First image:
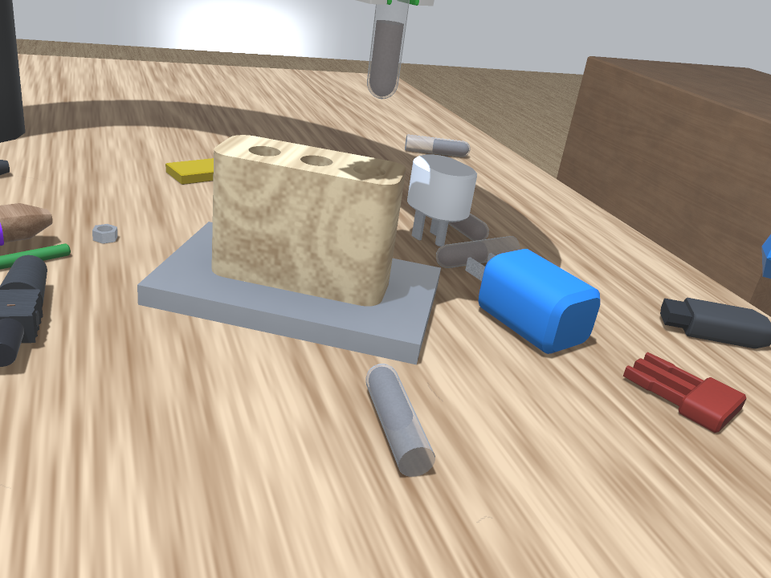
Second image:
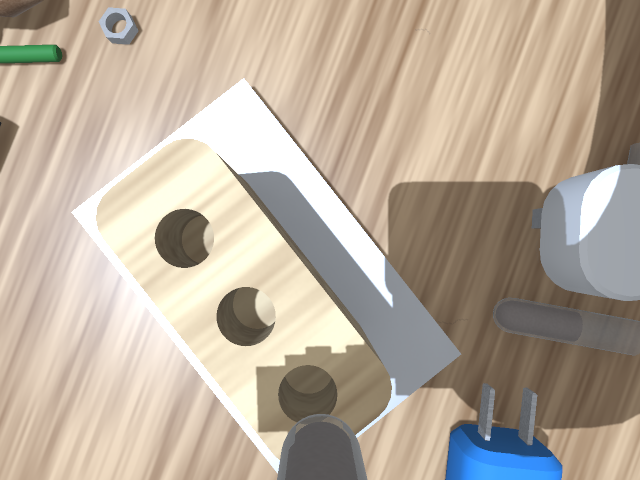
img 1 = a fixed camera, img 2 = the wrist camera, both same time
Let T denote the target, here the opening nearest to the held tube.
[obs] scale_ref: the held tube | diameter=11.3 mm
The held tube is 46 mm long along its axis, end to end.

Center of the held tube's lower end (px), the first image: (380, 98)
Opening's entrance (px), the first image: (369, 170)
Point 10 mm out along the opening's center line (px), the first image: (372, 144)
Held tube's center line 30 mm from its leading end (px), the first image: (391, 10)
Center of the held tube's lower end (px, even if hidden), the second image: (320, 440)
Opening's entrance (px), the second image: (307, 394)
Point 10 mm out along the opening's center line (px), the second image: (307, 411)
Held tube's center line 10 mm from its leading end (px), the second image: (321, 471)
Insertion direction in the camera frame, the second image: [-0.01, 0.01, 1.00]
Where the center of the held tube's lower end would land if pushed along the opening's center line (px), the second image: (318, 388)
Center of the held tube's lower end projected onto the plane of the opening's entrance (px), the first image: (371, 168)

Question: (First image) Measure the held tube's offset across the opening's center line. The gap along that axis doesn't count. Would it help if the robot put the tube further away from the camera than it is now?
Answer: No

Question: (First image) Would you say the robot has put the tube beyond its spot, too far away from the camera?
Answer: Yes
